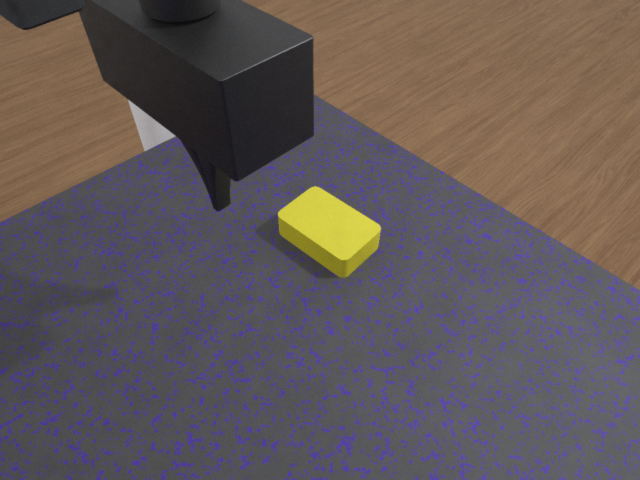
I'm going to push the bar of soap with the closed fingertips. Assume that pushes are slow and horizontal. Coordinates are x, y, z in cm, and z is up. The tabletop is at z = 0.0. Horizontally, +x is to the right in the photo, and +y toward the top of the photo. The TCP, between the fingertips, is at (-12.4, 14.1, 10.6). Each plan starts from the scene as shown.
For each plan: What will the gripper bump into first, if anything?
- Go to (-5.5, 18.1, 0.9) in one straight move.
The bar of soap
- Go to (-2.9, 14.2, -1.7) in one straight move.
The table
